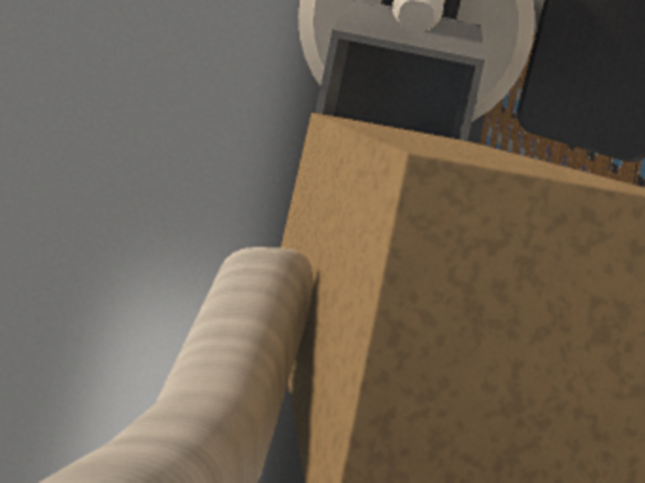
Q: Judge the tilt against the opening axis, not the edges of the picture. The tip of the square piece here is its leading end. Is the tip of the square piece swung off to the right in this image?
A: No.
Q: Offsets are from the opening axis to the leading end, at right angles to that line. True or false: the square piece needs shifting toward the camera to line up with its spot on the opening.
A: True
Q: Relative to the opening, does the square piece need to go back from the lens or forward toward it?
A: Forward toward the lens, 3.5 mm.
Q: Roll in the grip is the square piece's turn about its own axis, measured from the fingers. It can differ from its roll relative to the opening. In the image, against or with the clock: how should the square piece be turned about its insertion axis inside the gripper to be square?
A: against the clock
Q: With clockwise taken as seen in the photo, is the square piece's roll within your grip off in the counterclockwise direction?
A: No
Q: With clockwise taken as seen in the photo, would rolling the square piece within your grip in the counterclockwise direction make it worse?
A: No
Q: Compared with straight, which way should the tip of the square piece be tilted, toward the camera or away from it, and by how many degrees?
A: Toward the camera, 17°
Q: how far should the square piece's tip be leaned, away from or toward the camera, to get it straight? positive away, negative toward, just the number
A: -17°
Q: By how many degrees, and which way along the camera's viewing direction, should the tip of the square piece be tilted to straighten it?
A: 17° toward the camera
